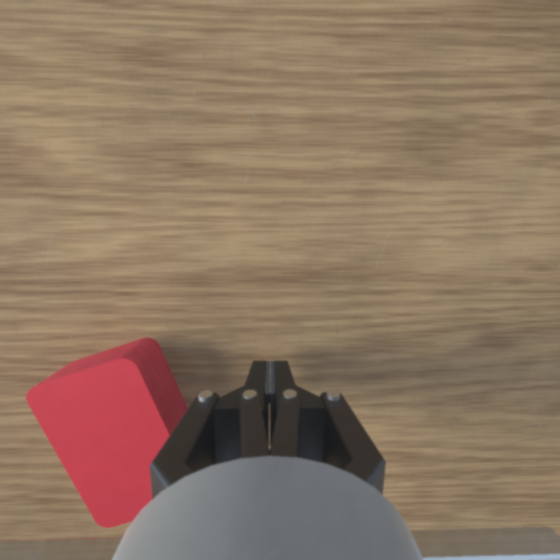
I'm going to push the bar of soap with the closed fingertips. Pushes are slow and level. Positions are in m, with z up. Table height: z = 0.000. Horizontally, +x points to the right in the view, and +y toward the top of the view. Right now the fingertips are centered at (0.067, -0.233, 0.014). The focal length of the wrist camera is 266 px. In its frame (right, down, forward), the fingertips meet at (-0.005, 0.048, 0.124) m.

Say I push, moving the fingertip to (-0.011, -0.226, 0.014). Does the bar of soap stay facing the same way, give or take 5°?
No
